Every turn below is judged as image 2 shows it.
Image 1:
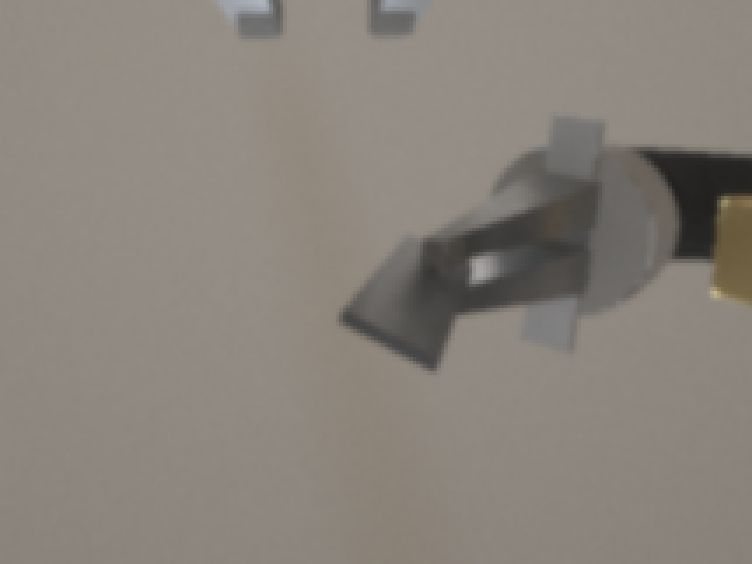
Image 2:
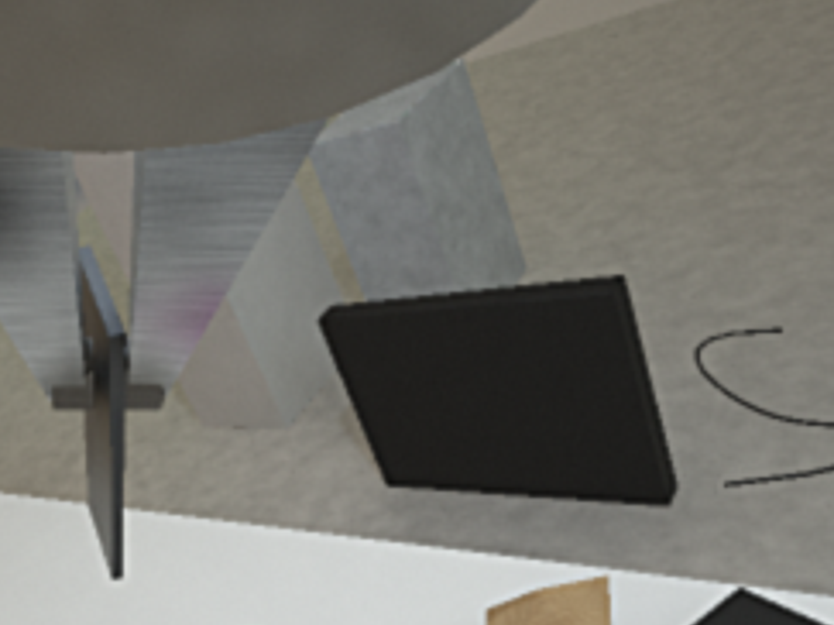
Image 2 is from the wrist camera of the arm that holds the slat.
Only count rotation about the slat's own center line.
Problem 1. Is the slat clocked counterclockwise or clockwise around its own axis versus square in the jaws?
counterclockwise
